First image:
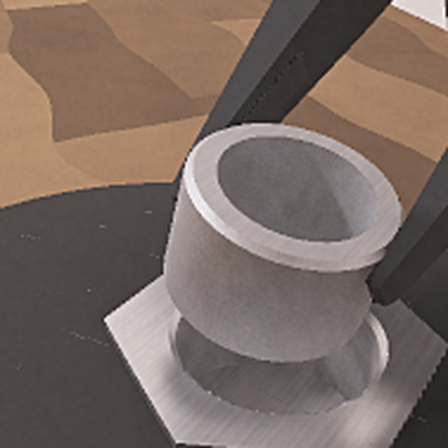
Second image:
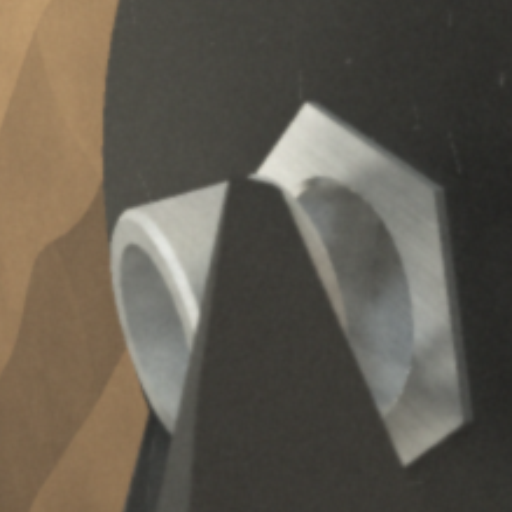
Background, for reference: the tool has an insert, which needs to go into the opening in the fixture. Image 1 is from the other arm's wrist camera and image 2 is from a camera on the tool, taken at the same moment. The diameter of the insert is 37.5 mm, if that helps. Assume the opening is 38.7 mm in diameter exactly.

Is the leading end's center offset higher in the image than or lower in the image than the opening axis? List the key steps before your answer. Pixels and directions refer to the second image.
Leading end at (284, 289), opening at (330, 300)
Gap along the axis ≈ 10.5 mm
Pushed straight in, it lands at (337, 279)
Its miss has a component of 19.9 px up in the image
Scale that way ≈ 6.18 px/mm
Offset = 19.9 / 6.18 = 3.2 mm
Answer: Higher
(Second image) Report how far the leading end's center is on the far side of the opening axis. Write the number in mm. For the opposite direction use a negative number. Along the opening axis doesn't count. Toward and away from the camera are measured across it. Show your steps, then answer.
The second image: leading end at (284, 289), opening at (330, 300)
The first image: leading end at (266, 280), opening at (279, 335)
Let g be the gap along the axis, d the offset away from the second image's camera, and s the offset downward in the second image
s ≈ -3.2 mm
In the second image it looks 6.8 mm out along the axis: 0.82 g + 0.57 d + 0.01 s = 6.8
In the first image it looks 9.4 mm out along the axis: 0.76 g - 0.63 d + 0.15 s = 9.4
Solving: g = 10.5 mm, d = -3.1 mm
Answer: -3.1
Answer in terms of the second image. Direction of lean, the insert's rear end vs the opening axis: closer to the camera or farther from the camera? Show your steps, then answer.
If it were straight, the insert would be seen about 57° from end-on
It's seen about 66° from end-on
Its rear end leans 66 - 57 = 9° farther from the camera, so its leading end points closer to the camera
Answer: Farther
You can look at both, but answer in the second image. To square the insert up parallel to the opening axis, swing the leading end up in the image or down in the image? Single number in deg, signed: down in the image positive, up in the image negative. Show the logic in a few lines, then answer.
Leading end at (284, 289)
20 mm back along its center line: (169, 327)
If it were straight, that would be at (172, 309)
The difference has a component of 17.3 px down in the image
At about 6.77 px/mm, that's 17.3 / 6.77 = 2.6 mm
Its rear end leans asin(2.6 / 20) = 7° that way, so its leading end points up in the image
Answer: 7
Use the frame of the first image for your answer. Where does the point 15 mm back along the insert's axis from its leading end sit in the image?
(287, 218)
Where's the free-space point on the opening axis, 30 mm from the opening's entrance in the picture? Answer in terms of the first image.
(299, 196)
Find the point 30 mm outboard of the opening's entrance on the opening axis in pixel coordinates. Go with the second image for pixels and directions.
(170, 331)
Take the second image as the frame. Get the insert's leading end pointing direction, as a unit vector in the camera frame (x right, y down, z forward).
[0.89, -0.24, 0.38]
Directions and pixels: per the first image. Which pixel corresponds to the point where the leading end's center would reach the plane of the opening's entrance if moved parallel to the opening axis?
(260, 325)
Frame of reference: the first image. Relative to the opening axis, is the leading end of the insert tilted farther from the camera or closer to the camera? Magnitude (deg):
7° farther
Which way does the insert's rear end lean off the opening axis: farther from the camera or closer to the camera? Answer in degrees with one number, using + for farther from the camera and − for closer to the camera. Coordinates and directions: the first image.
-7
